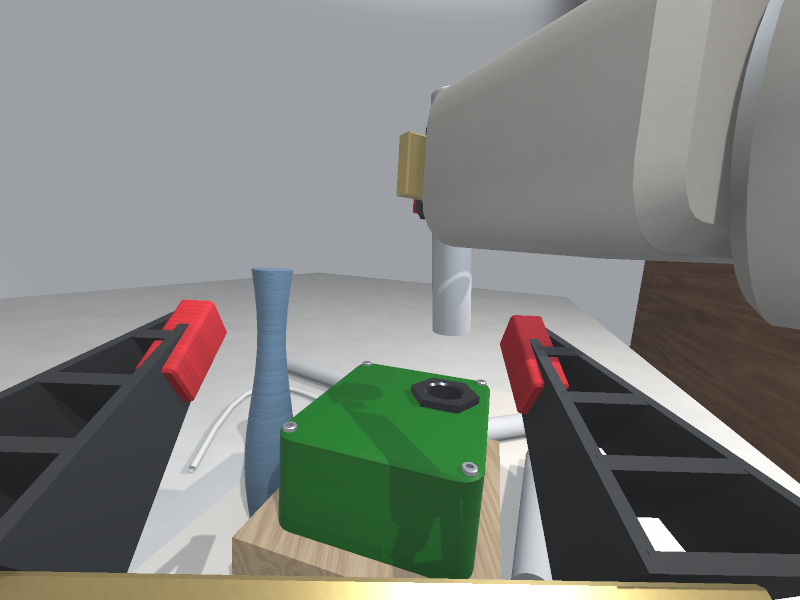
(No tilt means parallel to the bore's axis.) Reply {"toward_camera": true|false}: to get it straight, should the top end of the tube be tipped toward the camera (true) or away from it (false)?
{"toward_camera": false}

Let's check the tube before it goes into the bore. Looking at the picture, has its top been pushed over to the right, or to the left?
Left
